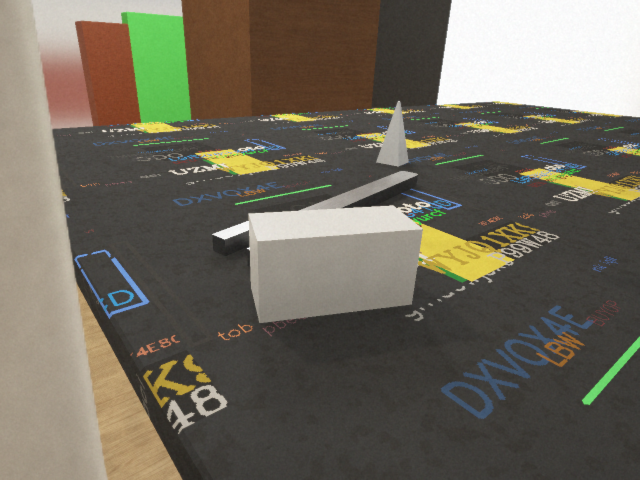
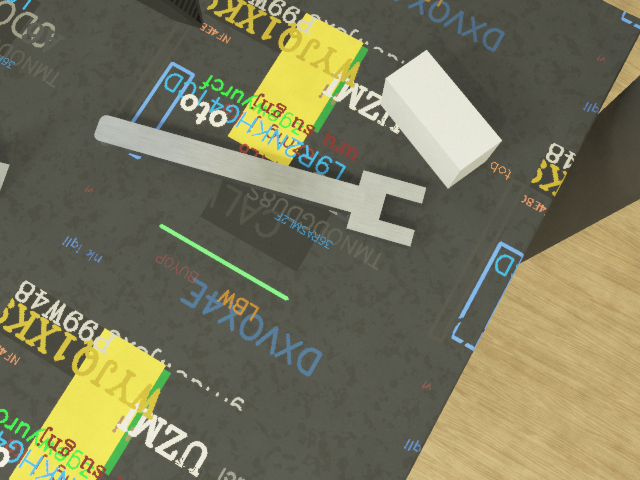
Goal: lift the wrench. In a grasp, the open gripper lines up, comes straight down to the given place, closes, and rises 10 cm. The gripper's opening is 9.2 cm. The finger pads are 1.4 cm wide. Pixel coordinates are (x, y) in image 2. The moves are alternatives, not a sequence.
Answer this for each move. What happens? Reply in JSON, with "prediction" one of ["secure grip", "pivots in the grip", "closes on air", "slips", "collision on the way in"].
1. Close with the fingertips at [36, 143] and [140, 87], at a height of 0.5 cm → {"prediction": "closes on air"}
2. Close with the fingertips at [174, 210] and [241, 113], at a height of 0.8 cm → {"prediction": "pivots in the grip"}
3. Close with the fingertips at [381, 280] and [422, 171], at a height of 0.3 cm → {"prediction": "collision on the way in"}
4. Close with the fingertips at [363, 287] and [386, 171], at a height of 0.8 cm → {"prediction": "pivots in the grip"}
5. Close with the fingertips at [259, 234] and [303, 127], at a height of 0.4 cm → {"prediction": "secure grip"}
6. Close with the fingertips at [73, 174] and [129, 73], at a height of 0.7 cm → {"prediction": "pivots in the grip"}
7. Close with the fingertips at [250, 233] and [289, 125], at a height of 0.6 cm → {"prediction": "secure grip"}
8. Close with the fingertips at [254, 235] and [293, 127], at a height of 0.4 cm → {"prediction": "secure grip"}
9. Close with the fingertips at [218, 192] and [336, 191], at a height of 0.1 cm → {"prediction": "collision on the way in"}
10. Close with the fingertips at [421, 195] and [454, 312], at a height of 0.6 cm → {"prediction": "collision on the way in"}
